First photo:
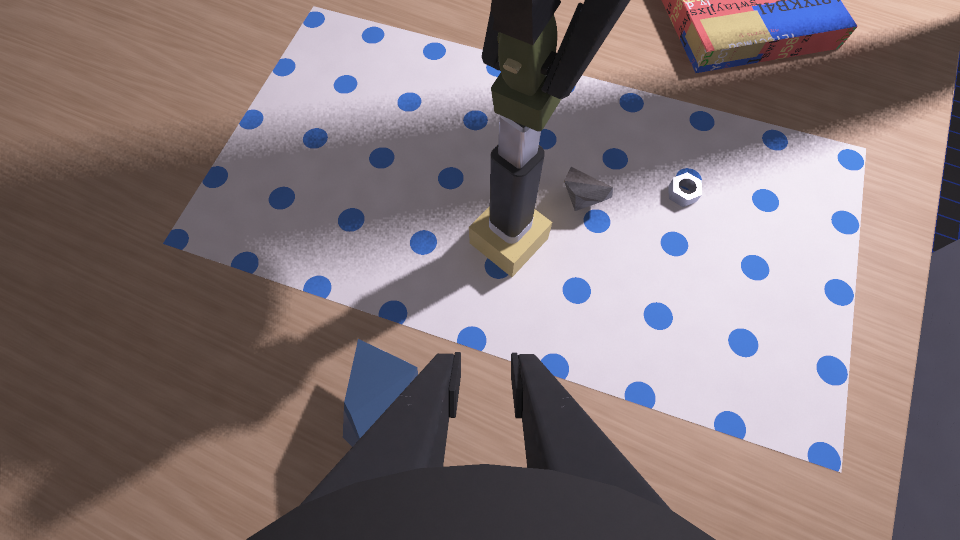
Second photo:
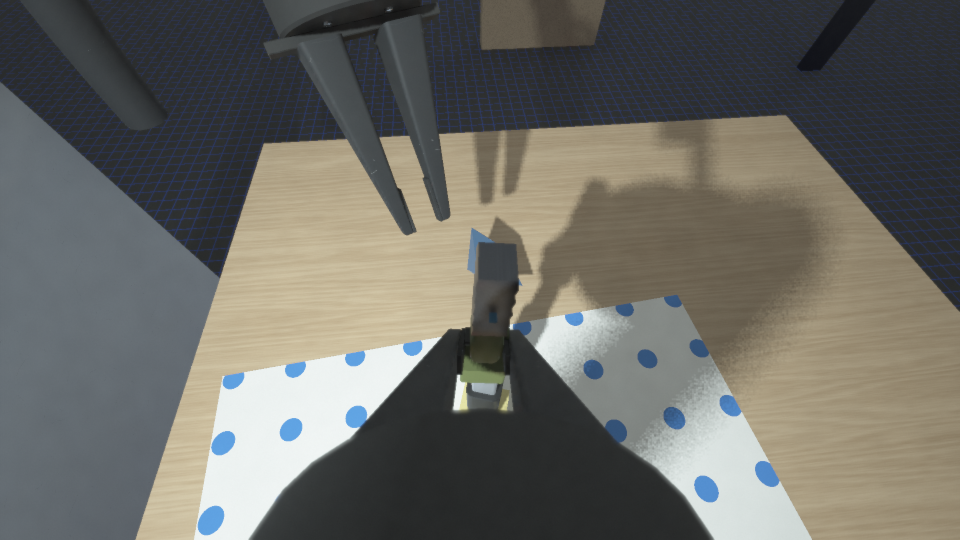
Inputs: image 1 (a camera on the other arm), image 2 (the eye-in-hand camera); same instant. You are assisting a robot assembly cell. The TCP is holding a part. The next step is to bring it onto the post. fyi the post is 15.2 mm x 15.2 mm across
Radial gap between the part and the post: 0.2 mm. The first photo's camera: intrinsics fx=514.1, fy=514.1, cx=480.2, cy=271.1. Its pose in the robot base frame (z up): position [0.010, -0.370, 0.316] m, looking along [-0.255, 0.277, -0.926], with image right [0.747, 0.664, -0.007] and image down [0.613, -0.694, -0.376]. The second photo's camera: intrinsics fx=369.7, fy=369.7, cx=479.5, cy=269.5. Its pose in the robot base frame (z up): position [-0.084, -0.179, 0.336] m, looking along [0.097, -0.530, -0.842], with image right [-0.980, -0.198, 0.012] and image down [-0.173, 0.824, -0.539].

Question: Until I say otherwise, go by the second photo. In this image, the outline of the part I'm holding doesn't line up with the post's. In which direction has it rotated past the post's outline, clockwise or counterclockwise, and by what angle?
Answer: Counterclockwise, 11°.
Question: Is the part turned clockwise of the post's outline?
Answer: No.
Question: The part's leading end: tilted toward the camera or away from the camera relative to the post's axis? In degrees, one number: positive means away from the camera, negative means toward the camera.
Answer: -7
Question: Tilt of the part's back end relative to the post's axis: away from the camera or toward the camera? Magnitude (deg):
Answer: Away, 7°
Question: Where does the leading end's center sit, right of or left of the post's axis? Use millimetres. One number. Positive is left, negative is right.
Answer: +2.8
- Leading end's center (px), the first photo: (529, 101)
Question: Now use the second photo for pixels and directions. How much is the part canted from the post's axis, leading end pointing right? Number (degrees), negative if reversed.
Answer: -3
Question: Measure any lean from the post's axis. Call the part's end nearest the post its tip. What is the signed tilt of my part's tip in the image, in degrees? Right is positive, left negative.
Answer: -3°
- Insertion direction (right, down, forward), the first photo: [0.01, 0.38, 0.93]
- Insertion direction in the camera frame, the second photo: [-0.01, 0.54, 0.84]
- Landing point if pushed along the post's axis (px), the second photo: (481, 367)
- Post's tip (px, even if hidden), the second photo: (486, 366)
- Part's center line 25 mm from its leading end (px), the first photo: (528, 60)
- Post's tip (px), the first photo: (521, 112)
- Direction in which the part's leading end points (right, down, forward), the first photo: [0.11, 0.31, 0.95]
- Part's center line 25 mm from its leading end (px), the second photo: (485, 340)
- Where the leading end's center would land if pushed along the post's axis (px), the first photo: (528, 113)
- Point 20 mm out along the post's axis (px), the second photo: (487, 353)
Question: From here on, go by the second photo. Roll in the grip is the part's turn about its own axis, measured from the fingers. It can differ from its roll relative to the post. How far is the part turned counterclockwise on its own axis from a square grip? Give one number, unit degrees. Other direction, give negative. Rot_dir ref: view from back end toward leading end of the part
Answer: 0
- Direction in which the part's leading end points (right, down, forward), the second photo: [-0.06, 0.63, 0.77]
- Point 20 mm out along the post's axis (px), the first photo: (525, 79)
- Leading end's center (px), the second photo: (481, 362)
